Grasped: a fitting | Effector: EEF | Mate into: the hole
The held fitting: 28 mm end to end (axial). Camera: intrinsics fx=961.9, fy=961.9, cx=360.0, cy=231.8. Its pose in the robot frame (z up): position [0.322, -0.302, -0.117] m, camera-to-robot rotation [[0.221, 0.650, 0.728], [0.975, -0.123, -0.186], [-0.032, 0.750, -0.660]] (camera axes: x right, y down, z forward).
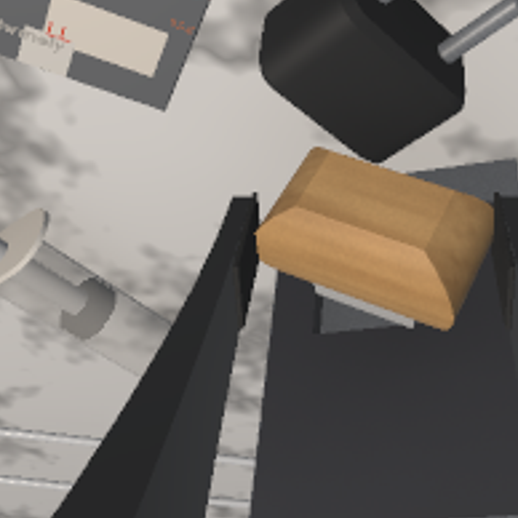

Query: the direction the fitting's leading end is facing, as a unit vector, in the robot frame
[0.98, -0.20, -0.05]
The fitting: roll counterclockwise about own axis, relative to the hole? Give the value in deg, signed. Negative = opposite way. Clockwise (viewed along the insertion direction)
-23
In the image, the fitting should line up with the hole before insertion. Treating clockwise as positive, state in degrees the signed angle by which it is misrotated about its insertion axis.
+23°
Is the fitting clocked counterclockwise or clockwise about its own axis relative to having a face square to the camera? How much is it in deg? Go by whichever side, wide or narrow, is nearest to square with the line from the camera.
Clockwise, 25 deg
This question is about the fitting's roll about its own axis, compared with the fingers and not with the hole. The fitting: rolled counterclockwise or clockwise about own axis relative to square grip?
Clockwise
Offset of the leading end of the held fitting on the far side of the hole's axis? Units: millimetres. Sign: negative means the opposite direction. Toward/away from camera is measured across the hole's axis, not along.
-0.7
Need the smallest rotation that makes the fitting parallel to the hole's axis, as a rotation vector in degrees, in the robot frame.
[0, -3, 11]
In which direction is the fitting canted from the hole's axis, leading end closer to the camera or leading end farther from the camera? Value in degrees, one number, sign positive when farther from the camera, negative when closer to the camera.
6
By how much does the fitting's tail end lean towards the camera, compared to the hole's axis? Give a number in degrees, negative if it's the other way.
6
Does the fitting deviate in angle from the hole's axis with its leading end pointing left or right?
Left
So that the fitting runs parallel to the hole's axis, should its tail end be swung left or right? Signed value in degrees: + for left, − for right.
10
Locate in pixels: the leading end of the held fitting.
(376, 287)
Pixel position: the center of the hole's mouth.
(371, 296)
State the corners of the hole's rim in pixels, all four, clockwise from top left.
(317, 273), (428, 260), (429, 322), (312, 334)
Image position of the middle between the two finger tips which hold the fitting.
(375, 221)
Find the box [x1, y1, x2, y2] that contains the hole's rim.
[312, 260, 429, 334]
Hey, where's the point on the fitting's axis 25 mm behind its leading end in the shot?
(375, 210)
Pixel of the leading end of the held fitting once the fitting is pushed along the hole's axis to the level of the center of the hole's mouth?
(380, 296)
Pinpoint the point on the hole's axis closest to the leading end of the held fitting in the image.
(367, 287)
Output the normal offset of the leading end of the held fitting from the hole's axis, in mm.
1.9 mm
